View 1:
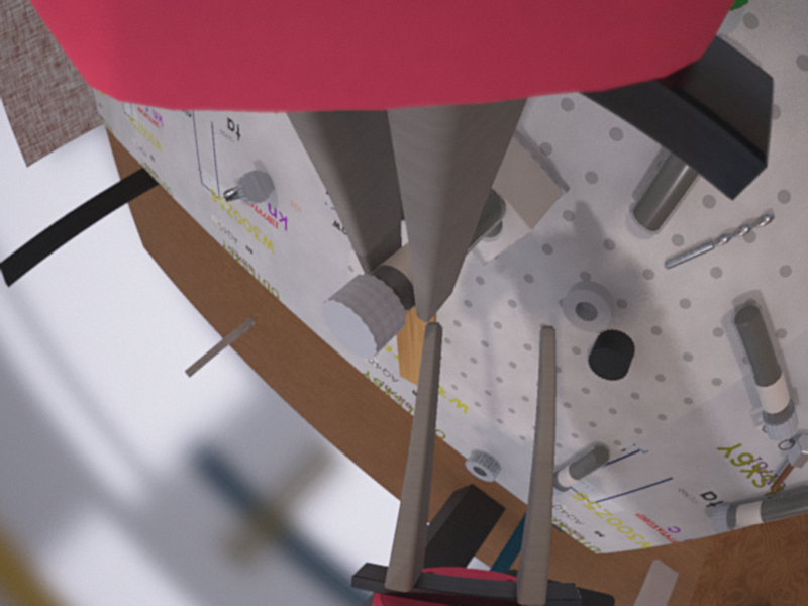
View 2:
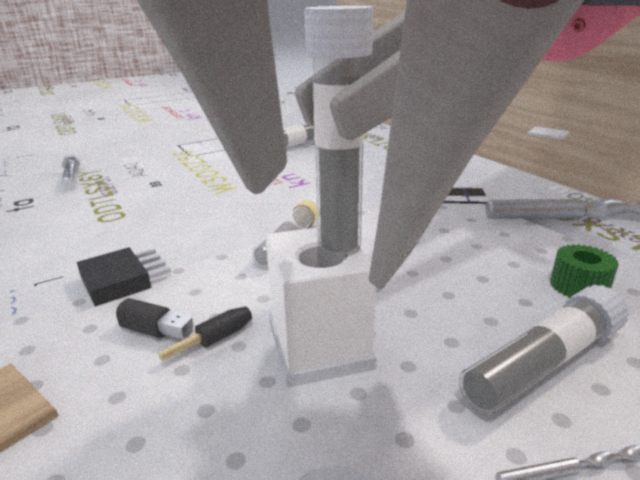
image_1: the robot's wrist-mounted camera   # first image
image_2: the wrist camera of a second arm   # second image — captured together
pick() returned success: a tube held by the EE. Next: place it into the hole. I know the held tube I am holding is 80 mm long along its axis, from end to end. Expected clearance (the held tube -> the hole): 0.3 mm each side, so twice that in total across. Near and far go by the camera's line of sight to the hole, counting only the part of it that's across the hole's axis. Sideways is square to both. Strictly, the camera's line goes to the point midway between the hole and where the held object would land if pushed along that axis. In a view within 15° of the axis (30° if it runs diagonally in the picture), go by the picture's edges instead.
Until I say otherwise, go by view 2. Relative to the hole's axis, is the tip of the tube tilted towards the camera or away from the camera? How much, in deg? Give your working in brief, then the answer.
Tip at [339, 246]
50 mm back along its center line: [339, 111]
If it were straight, that would be at [339, 111]
The difference has a component of 0.1 px away from the camera
At about 0.73 px/mm, that's 0.1 / 0.73 = 0.1 mm
Its back end leans asin(0.1 / 50) = 0° that way
Final answer: 0°

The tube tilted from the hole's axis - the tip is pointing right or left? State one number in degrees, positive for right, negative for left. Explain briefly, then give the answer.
Tip at [339, 246]
50 mm back along its center line: [339, 111]
If it were straight, that would be at [339, 111]
The difference has a component of 0.2 px left
At about 3.09 px/mm, that's 0.2 / 3.09 = 0.1 mm
Its back end leans asin(0.1 / 50) = 0° that way
Final answer: 0

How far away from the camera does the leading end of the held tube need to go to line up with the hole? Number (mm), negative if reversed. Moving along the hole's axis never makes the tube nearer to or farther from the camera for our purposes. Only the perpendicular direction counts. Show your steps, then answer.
View 2: tip at [339, 246], hole at [321, 254]
View 1: tip at [487, 205], hole at [482, 221]
Let g be the gap along the axis, d the offset away from view 2's camera, and s the offset to the right in view 2
s ≈ 6.7 mm
In view 2 it looks 2.8 mm out along the axis: 0.87 g + 0.5 d - 0.01 s = 2.8
In view 1 it looks -3.2 mm across the axis (down is positive): -0.96 d + 0.29 s = -3.2
Solving: g = 0.2 mm, d = 5.4 mm
Final answer: -5.4
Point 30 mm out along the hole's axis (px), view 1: [443, 258]
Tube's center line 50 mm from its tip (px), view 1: [413, 271]
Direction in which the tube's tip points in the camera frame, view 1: [0.60, -0.57, 0.56]
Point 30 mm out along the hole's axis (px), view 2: [319, 176]
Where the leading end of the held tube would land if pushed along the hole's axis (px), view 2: [339, 246]
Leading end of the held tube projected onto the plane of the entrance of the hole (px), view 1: [488, 205]
